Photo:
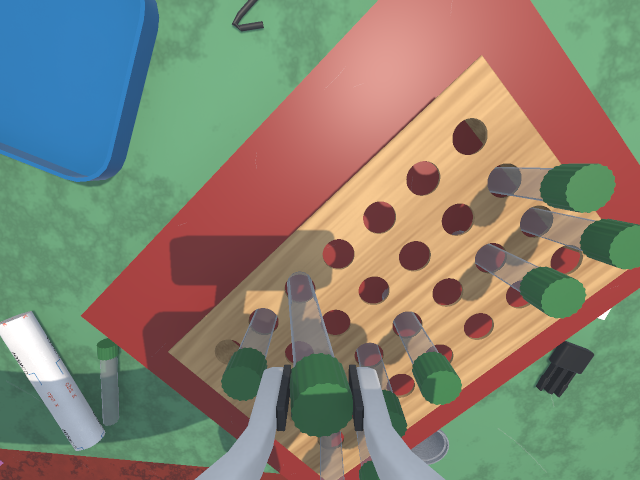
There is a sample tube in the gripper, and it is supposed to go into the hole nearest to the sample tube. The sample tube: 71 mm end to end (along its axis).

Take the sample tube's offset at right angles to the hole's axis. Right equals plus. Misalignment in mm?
-1 mm
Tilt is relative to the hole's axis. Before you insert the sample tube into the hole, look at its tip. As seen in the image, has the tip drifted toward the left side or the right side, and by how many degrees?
The left side, 8 degrees
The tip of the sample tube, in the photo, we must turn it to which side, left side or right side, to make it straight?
right
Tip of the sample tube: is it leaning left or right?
Left.
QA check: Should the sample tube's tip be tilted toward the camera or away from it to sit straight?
The tip should be tilted 2° toward the camera.
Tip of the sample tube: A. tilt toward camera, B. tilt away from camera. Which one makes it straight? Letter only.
A
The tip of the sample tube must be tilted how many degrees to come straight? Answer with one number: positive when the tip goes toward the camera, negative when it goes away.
+2°
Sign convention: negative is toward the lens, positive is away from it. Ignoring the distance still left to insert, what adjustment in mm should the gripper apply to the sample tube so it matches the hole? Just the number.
3
